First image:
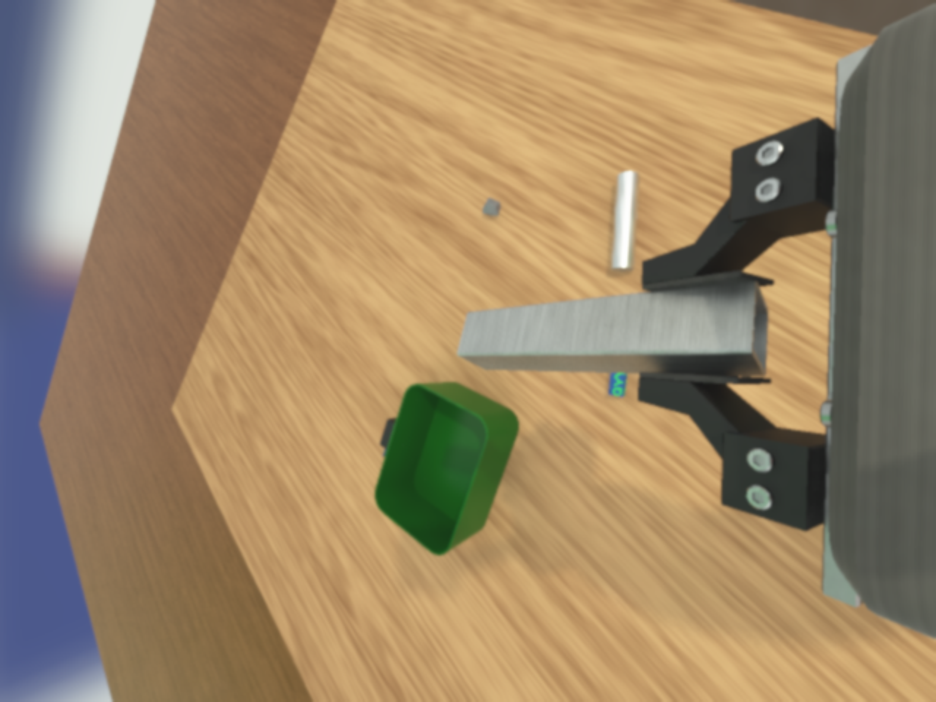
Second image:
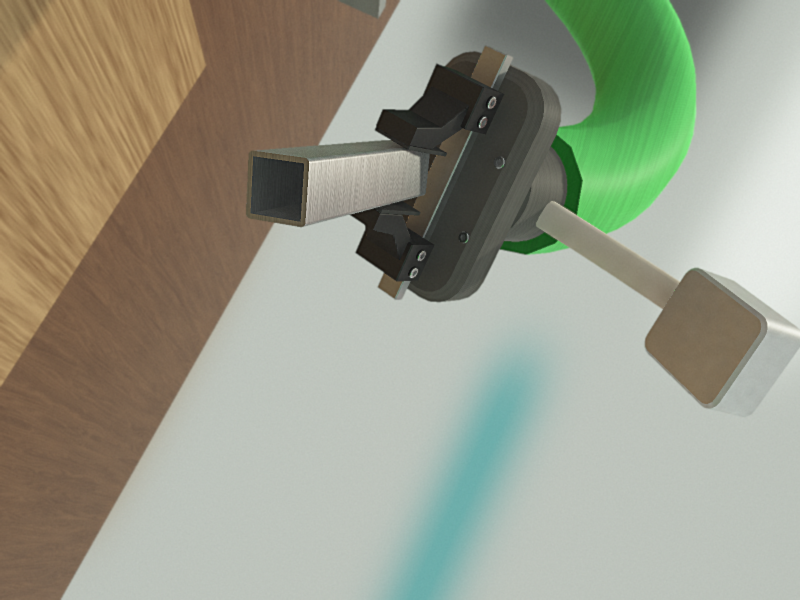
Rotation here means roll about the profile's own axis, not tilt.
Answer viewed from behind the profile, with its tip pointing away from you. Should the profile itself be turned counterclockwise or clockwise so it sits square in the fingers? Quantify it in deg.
18.6 deg counterclockwise
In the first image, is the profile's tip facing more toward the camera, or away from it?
away
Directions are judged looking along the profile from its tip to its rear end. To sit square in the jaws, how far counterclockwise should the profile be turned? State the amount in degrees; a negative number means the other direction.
-18.6
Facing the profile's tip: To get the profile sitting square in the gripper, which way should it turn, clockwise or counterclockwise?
clockwise
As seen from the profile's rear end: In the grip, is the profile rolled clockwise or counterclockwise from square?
clockwise
